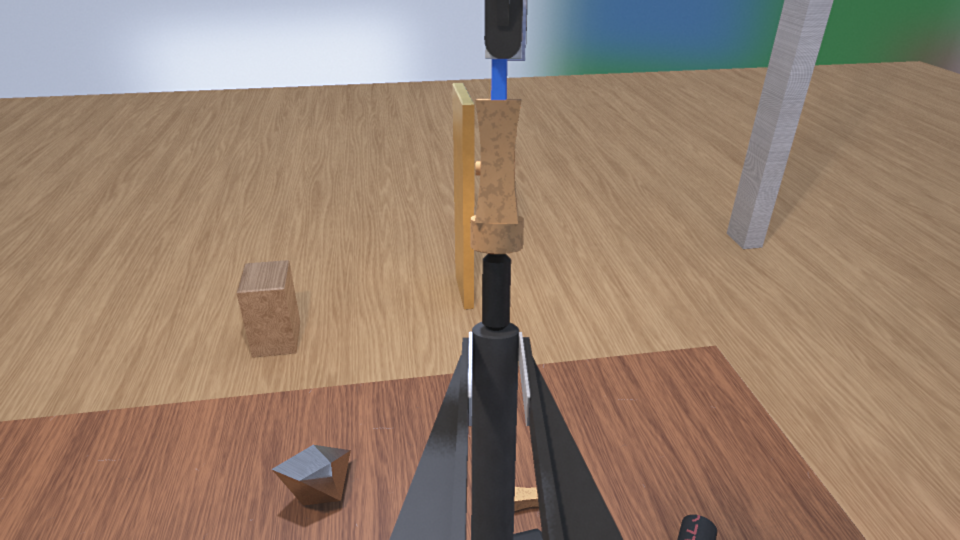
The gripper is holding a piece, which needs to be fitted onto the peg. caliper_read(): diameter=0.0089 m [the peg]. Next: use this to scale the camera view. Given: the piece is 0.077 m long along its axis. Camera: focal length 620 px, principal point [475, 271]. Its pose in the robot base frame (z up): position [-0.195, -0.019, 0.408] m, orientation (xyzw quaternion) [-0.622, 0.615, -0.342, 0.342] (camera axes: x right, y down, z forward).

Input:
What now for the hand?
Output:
It's lined up and straight, so push it straight on.

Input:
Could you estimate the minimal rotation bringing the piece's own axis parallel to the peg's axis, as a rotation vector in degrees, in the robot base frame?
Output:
[0, 0, 0]

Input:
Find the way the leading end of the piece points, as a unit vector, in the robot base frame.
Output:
[-0.27, 0.00, -0.96]

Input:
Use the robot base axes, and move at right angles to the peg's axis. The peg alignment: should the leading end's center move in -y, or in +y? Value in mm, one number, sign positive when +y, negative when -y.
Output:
-0.1

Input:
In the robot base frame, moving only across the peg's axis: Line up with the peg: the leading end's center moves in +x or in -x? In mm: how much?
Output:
-x, 0.2 mm

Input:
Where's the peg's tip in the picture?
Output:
[496, 253]

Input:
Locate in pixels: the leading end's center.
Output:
[496, 247]

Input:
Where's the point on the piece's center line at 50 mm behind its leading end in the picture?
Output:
[499, 75]

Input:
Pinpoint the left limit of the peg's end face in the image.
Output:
[488, 253]

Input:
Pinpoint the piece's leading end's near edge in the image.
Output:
[496, 254]

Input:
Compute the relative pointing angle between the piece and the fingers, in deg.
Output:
0.0°

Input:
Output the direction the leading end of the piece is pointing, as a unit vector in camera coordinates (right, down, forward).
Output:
[-0.01, 0.96, 0.29]

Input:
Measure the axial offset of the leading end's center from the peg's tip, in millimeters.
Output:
1.8 mm

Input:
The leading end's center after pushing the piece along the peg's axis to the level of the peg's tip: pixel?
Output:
[496, 253]

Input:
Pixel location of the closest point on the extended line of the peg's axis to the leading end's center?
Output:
[497, 247]

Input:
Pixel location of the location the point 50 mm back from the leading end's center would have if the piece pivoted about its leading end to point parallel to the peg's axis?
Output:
[499, 75]
